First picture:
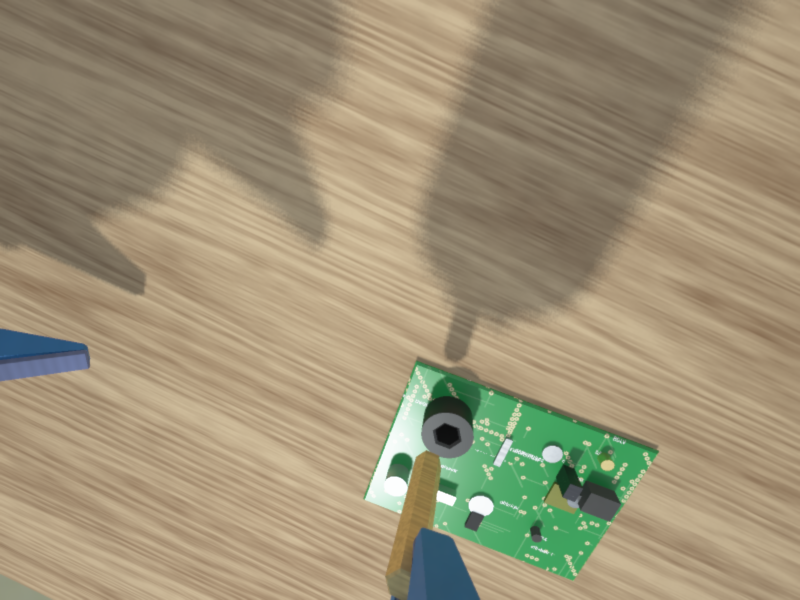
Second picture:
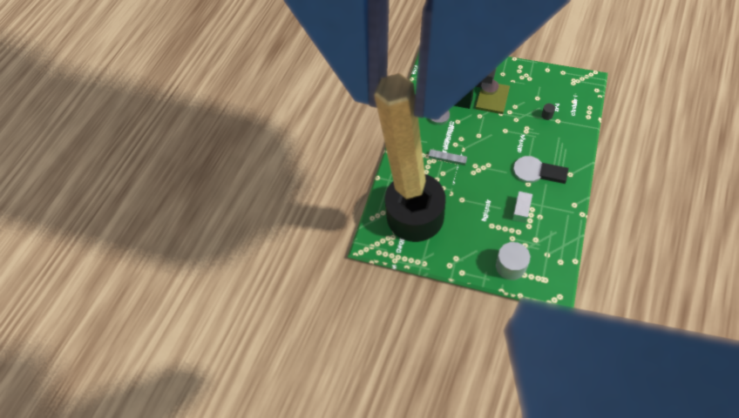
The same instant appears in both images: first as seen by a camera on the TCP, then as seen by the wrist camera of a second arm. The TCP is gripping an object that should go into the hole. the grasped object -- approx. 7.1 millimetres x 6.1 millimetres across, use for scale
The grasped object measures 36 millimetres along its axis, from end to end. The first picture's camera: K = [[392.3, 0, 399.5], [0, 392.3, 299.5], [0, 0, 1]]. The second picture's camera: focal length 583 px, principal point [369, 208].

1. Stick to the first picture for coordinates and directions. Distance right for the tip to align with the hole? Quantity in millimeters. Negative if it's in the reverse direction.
4.4
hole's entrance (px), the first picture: [447, 436]
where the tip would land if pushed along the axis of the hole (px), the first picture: [432, 431]

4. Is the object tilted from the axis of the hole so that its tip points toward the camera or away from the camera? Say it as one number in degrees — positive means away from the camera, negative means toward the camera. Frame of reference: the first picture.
4

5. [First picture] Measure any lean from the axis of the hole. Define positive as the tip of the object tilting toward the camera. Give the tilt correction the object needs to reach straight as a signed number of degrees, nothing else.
4
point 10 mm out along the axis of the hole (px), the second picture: [414, 176]

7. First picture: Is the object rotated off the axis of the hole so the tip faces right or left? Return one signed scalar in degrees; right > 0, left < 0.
3
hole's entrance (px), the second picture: [415, 198]
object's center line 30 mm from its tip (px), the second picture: [397, 107]
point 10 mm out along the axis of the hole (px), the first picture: [446, 458]
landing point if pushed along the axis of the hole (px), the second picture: [411, 213]

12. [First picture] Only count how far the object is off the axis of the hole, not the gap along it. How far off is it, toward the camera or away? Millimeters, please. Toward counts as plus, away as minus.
+1.0 mm
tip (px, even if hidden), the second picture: [410, 186]
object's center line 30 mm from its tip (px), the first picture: [409, 558]
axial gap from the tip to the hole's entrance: 13.2 mm
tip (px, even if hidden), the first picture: [428, 461]
